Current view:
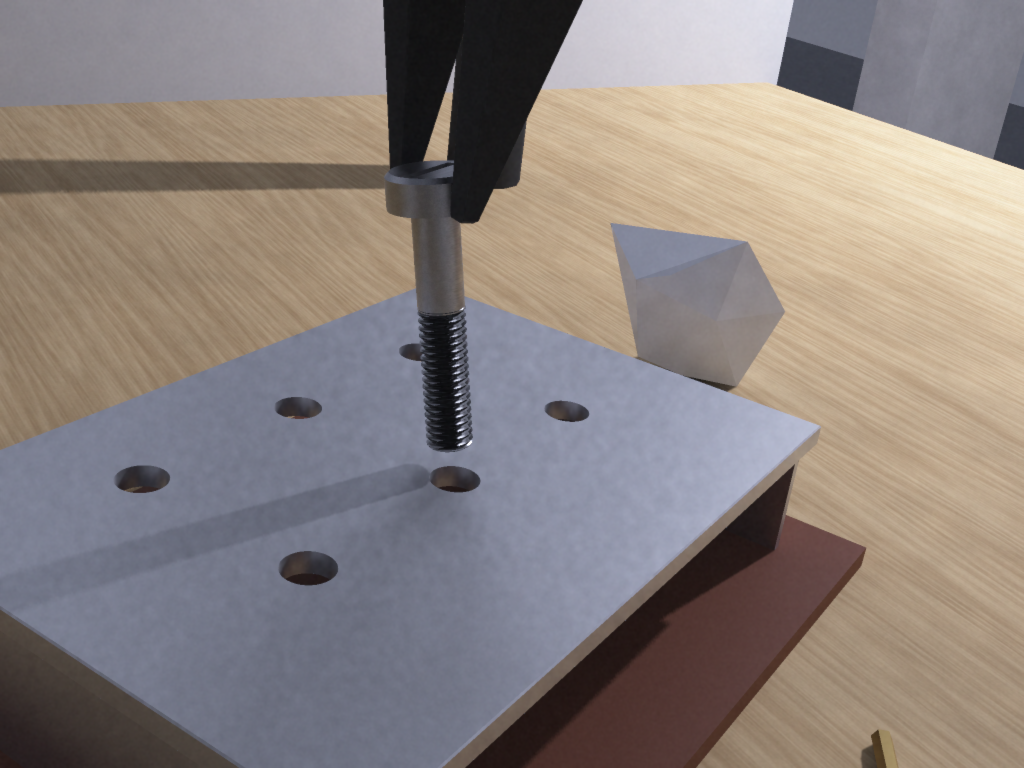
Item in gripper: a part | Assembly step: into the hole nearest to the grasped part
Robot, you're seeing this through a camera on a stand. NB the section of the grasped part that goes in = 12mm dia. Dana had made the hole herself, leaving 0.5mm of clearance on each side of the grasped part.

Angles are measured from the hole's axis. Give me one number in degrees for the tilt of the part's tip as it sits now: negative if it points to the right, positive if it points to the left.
-9°

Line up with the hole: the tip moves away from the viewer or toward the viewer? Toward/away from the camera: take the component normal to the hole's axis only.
Toward

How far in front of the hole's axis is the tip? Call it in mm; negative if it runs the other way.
-7.4

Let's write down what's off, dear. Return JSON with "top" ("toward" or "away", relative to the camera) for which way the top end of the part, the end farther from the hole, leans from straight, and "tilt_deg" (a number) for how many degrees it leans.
{"top": "away", "tilt_deg": 4}
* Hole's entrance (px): (454, 479)
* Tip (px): (449, 443)
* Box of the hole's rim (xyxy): [429, 466, 480, 492]
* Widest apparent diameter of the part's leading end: 45 px
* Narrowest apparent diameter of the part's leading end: 19 px
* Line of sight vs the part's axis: 66°
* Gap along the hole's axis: 6.0 mm
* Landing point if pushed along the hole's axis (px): (447, 463)
